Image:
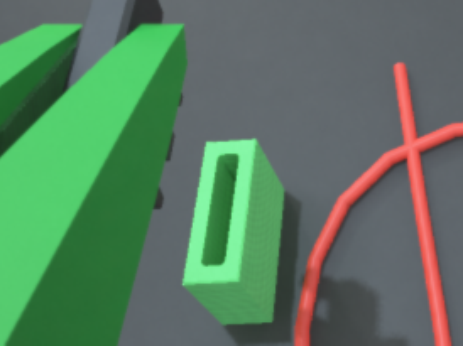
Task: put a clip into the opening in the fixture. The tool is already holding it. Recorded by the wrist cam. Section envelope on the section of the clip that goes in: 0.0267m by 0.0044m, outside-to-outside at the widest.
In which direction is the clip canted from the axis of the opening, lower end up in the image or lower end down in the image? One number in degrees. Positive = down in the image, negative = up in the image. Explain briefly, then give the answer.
Lower end at [162, 149]
30 mm back along its center line: [122, 70]
If it were straight, that would be at [99, 66]
The difference has a component of 5.2 px down in the image
At about 5.25 px/mm, that's 5.2 / 5.25 = 1.0 mm
Its tail end leans asin(1.0 / 30) = 2° that way, so its lower end points up in the image
Answer: -2
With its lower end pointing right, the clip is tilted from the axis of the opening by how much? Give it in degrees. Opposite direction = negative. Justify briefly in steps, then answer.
Lower end at [162, 149]
30 mm back along its center line: [122, 70]
If it were straight, that would be at [99, 66]
The difference has a component of 23.5 px right
At about 5.68 px/mm, that's 23.5 / 5.68 = 4.1 mm
Its tail end leans asin(4.1 / 30) = 8° that way, so its lower end points left
Answer: -8
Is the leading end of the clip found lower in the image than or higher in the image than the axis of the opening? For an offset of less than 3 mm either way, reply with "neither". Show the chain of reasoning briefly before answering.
Lower end at [162, 149], opening at [221, 207]
Gap along the axis ≈ 43.9 mm
Pushed straight in, it lands at [227, 235]
Its miss has a component of 28.9 px down in the image
Scale that way ≈ 4.11 px/mm
Offset = 28.9 / 4.11 = 7.0 mm
Answer: lower
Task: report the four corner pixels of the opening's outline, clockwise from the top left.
[217, 154], [239, 152], [224, 265], [200, 266]
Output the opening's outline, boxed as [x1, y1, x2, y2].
[200, 152, 239, 266]
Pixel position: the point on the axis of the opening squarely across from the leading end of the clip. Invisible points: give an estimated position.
[156, 118]
